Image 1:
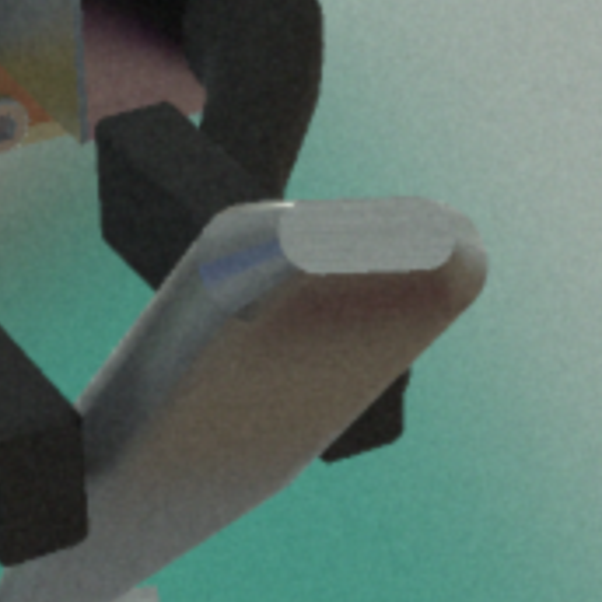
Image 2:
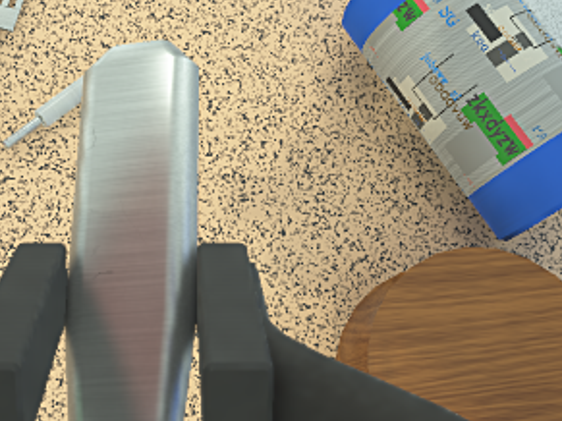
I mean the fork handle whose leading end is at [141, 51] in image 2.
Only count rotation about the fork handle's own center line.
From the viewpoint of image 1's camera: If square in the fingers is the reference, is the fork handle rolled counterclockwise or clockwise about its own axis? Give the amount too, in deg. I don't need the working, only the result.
Clockwise, 14°
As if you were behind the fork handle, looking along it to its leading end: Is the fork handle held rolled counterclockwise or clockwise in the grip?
Counterclockwise
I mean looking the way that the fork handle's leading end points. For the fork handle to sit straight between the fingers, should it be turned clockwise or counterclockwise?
Clockwise
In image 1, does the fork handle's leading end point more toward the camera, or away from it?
Toward
